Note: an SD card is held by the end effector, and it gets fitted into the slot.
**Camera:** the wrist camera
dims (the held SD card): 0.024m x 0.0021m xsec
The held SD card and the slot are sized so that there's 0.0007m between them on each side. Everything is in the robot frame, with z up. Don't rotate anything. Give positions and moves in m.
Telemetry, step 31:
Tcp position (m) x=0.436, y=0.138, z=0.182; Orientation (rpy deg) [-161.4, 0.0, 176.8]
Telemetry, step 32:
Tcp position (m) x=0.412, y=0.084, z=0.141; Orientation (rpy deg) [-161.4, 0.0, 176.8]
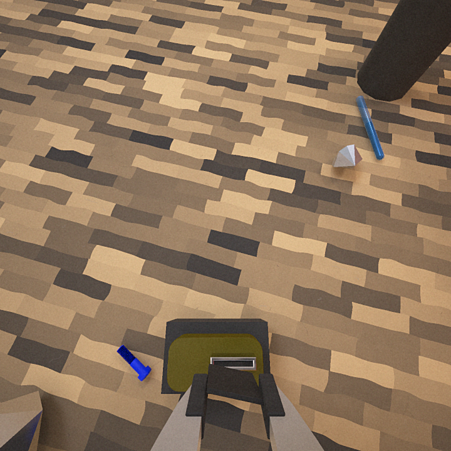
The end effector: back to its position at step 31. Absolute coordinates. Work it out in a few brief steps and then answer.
Now at x=0.412, y=0.084, z=0.141
Move by x=0.024, y=0.054, z=0.041
x: 0.412 + 0.024 = 0.436
y: 0.084 + 0.054 = 0.138
z: 0.141 + 0.041 = 0.182
Answer: x=0.436, y=0.138, z=0.182
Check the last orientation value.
[-161.4, 0.0, 176.8]
